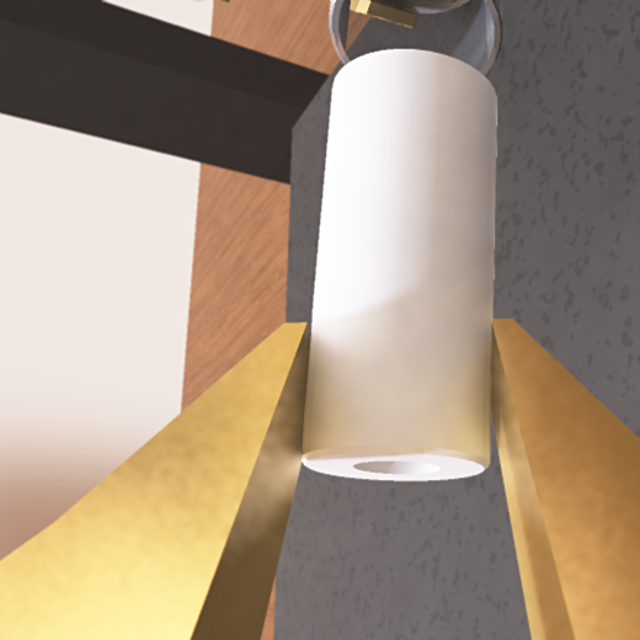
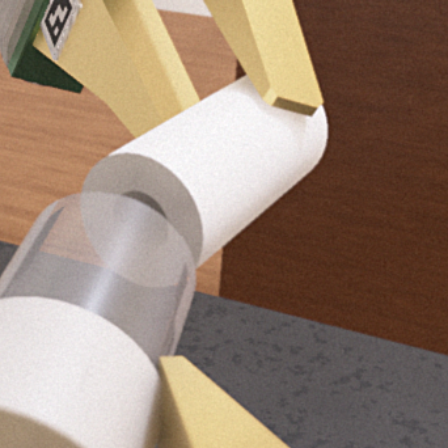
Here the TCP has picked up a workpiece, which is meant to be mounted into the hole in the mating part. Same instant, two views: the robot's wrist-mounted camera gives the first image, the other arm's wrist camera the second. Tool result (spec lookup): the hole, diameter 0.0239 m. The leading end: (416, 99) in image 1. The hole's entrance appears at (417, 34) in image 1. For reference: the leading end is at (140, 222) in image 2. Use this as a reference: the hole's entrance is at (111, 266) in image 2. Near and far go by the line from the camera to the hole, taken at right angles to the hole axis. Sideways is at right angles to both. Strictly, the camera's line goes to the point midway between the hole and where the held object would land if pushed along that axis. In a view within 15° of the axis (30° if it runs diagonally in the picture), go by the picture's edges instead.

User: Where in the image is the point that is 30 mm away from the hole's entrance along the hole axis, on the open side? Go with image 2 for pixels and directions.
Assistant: (155, 171)
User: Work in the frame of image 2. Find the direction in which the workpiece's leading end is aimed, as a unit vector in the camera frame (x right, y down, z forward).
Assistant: [-0.50, 0.48, -0.73]
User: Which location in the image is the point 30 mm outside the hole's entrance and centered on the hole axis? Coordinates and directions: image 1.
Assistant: (413, 168)
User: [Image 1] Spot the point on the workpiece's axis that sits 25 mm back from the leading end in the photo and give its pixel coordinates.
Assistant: (407, 257)
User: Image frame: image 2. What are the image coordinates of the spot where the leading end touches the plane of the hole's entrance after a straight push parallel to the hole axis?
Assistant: (117, 271)
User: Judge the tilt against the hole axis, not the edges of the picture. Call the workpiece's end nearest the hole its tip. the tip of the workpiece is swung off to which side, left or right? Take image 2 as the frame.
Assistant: left
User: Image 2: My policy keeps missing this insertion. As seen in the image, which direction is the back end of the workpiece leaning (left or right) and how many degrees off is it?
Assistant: Right, 19 degrees
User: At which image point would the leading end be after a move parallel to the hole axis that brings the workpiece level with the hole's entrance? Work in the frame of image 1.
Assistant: (418, 40)
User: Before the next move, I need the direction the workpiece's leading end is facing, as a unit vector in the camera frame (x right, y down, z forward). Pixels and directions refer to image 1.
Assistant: [0.00, -0.95, 0.31]
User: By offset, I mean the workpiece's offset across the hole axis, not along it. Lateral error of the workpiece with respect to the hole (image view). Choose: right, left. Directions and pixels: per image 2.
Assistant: Right
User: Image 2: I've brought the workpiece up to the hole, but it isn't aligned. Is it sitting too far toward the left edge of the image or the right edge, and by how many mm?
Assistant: The right edge, 1 mm
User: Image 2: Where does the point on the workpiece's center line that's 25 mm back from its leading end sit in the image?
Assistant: (210, 172)
